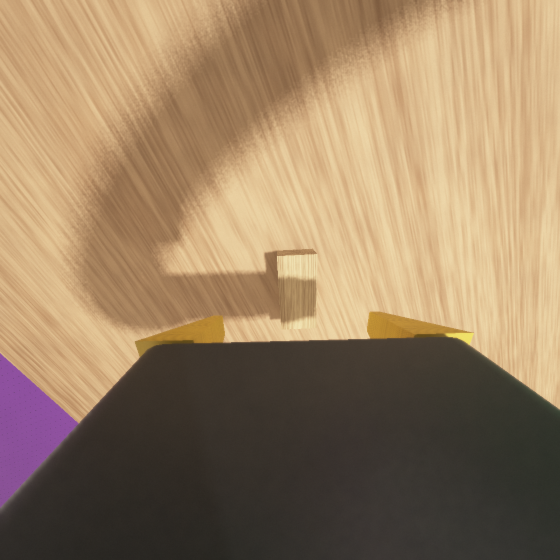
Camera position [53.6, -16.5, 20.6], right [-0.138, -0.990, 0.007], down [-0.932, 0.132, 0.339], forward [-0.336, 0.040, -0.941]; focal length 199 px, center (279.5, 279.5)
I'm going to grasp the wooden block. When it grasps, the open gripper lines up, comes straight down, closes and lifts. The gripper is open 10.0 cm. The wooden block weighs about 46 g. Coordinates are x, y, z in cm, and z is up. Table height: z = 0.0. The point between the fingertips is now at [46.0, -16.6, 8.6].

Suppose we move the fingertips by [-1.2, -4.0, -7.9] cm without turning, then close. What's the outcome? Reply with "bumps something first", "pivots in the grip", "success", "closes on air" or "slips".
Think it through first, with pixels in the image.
Open fingertips: [281, 289] and [374, 287]
Their height above the table: 0.7 cm
Way in: a finger hits the wooden block at [282, 302].
Answer: bumps something first

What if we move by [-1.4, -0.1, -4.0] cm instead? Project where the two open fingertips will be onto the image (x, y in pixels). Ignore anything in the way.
[240, 313] and [350, 310]

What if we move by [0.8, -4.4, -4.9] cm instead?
[283, 281] and [394, 278]
